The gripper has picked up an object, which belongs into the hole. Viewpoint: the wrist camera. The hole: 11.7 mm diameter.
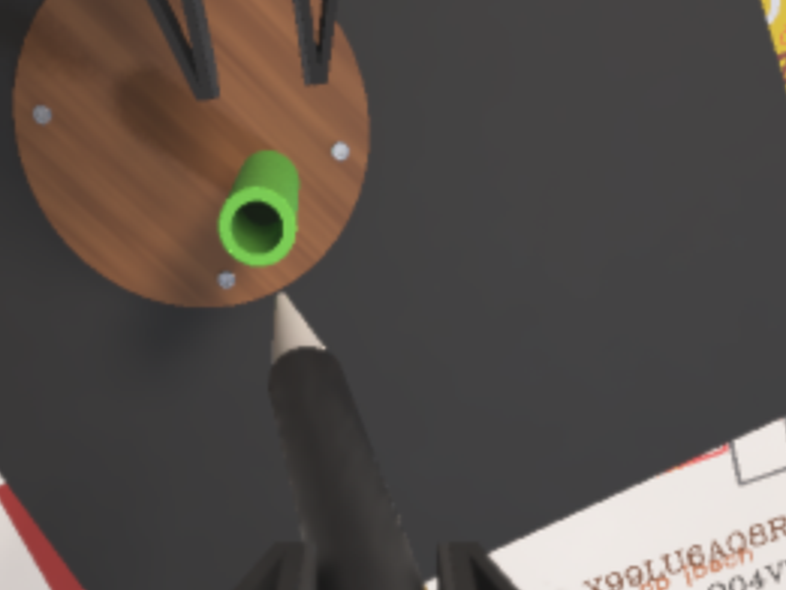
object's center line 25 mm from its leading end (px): (296, 350)
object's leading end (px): (281, 299)

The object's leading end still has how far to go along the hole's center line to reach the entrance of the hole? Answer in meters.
Unclear when looking along the axis: about 0.023 to 0.049 m. A look from the side would settle it.
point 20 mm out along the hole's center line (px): (252, 245)

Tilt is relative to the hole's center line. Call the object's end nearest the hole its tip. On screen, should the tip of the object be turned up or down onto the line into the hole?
down

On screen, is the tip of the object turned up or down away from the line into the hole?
up
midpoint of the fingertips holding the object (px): (376, 577)

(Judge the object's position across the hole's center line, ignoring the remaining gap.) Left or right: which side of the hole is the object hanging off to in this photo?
right

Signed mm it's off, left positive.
-6 mm
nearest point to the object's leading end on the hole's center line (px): (246, 269)
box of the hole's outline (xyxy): [230, 200, 283, 254]

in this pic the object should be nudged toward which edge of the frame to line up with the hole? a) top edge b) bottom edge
a

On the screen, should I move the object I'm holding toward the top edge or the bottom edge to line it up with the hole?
top

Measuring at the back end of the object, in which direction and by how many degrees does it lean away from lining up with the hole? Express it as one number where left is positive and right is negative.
-7°

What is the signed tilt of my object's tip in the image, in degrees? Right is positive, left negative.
-7°
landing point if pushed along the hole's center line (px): (286, 253)
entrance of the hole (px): (257, 227)
